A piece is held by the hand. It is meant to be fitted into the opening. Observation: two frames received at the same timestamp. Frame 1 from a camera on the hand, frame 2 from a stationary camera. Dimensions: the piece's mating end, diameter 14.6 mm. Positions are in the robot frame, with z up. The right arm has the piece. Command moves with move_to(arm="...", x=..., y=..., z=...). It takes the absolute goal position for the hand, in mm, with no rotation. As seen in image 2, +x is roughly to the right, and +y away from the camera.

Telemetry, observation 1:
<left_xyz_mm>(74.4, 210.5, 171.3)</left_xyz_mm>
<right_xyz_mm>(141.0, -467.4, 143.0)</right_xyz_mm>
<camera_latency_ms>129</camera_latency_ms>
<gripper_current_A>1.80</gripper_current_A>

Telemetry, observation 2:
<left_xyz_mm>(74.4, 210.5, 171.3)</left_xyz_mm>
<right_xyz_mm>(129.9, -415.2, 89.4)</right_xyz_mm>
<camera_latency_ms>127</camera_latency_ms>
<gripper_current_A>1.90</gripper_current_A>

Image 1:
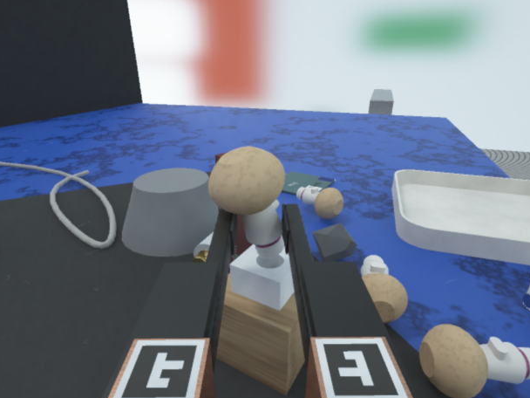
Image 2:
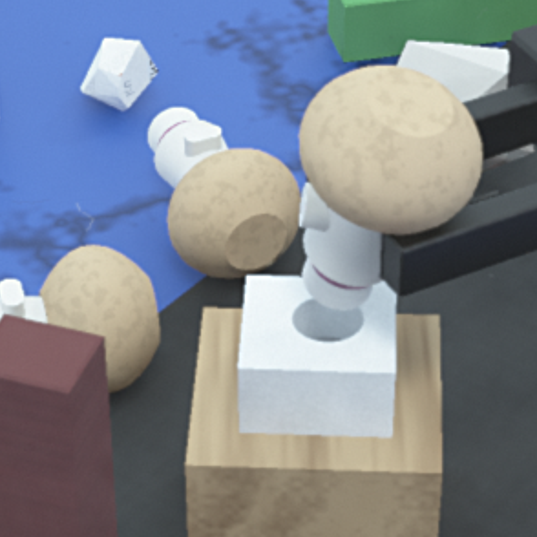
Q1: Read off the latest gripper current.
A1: 1.90 A

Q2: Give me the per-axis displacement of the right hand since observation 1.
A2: (-11.1, 52.2, -53.6)
